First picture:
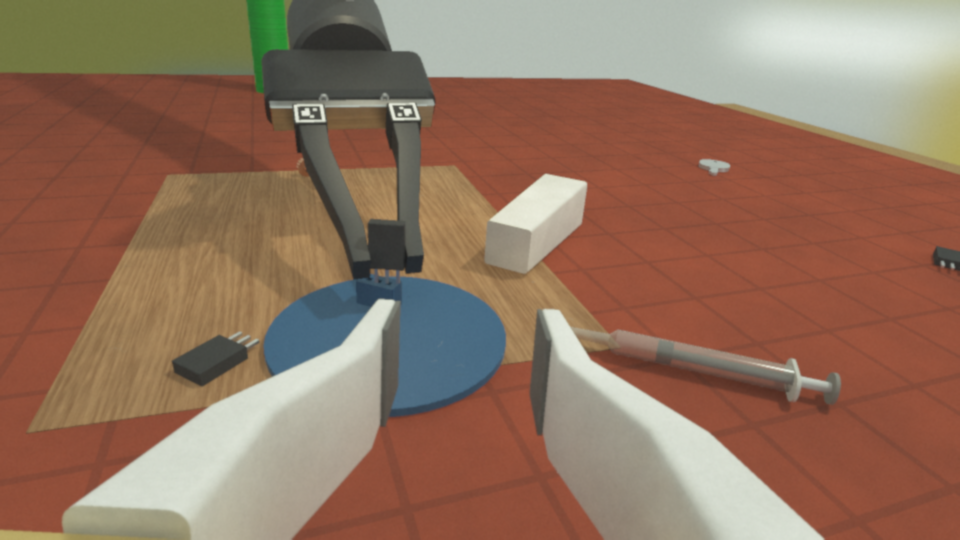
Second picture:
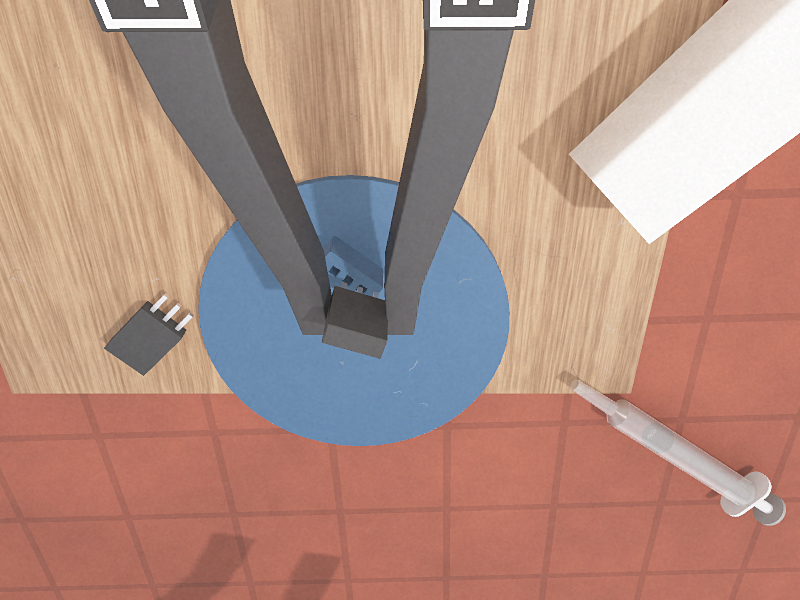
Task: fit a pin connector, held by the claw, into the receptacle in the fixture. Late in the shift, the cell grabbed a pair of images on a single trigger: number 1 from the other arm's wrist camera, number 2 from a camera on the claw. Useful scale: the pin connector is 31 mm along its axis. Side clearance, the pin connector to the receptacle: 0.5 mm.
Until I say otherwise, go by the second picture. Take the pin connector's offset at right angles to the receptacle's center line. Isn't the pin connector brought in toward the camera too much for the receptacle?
No
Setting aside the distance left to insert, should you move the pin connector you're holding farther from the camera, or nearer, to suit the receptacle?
Nearer
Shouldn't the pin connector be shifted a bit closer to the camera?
Yes
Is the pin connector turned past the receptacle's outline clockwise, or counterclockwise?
counterclockwise
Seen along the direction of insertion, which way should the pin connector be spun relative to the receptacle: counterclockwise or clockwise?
It should be spun clockwise.
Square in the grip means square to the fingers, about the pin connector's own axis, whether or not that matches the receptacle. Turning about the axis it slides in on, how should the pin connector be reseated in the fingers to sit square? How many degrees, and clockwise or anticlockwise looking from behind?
19 degrees anticlockwise
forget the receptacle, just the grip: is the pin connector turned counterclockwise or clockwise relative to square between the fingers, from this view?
clockwise
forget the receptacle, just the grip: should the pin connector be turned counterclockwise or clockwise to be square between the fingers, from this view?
counterclockwise
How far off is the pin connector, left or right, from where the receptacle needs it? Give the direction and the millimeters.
3.9 mm right
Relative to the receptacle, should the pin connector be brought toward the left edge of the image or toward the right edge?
It should be brought toward the left edge.
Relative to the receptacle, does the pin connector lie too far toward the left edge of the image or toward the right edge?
It lies too far toward the right edge.
